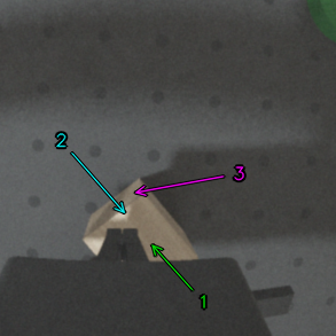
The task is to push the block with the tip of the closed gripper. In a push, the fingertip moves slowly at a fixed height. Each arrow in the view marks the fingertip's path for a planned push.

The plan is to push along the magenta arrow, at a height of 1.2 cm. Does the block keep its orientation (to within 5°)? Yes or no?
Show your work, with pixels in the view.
The push goes from (223, 176) to (136, 192).
In the view, it goes mostly left.
The center of mass is at (139, 235). Projected to the push's height, it's at (138, 228).
The push's line passes above the center of mass.
Pushing left, above the center of mass, turns it counterclockwise.
Answer: No
